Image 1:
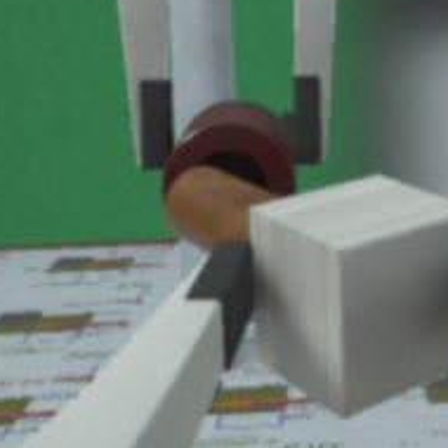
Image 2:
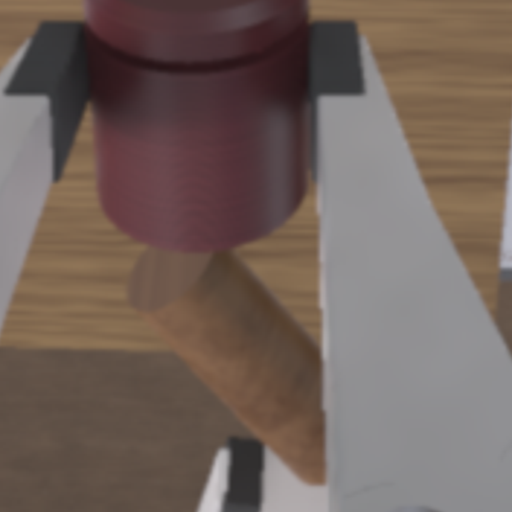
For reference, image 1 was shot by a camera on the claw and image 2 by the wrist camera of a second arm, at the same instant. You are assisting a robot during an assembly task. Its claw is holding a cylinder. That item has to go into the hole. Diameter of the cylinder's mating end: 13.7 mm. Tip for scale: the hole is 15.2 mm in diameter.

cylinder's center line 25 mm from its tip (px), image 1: (273, 241)
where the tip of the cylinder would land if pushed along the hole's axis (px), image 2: (167, 183)
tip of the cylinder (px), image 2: (170, 263)
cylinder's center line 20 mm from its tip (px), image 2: (259, 359)
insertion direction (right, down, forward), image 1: [-0.11, -0.13, 0.99]
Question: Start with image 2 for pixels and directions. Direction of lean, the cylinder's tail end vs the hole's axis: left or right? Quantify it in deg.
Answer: right, 34 degrees
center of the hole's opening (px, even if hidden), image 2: (203, 181)
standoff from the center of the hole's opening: 12.3 mm
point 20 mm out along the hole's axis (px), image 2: (207, 308)
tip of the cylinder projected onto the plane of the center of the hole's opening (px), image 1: (205, 187)
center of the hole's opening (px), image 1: (228, 188)
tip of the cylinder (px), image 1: (199, 203)
